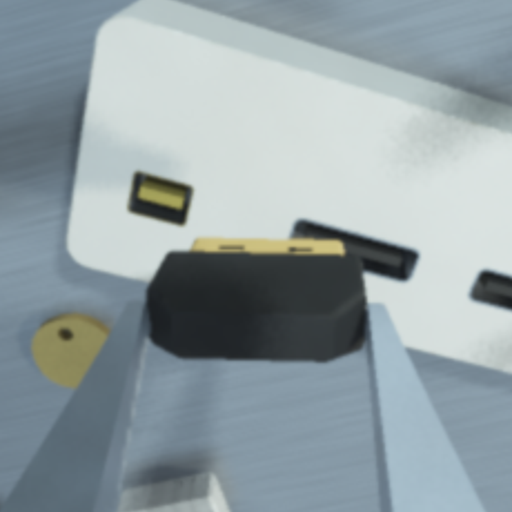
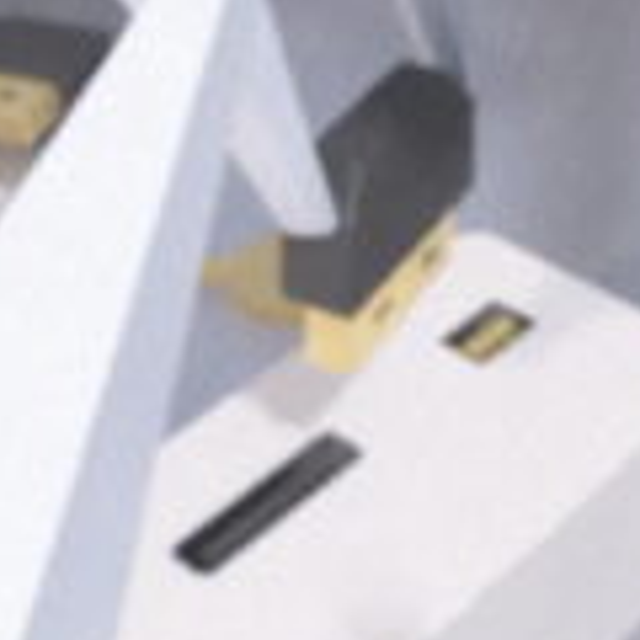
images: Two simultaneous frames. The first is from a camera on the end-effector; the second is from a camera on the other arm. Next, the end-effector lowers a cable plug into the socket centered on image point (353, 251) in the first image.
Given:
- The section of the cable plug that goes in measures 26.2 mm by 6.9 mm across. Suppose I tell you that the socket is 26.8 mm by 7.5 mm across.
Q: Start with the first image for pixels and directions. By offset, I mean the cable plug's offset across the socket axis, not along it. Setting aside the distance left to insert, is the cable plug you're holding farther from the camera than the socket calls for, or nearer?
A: Nearer
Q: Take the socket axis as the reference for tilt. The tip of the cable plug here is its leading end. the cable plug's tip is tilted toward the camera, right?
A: no
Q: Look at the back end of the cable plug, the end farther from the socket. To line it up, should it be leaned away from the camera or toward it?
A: Away
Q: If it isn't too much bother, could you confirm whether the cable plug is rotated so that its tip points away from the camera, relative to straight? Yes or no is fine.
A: Yes
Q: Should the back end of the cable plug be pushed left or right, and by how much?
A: Right, 2°
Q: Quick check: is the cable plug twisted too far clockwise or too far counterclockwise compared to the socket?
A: counterclockwise
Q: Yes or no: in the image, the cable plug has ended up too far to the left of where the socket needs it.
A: Yes
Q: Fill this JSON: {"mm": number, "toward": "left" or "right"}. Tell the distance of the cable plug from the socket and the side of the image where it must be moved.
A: {"mm": 16, "toward": "right"}
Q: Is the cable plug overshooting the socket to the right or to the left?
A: left
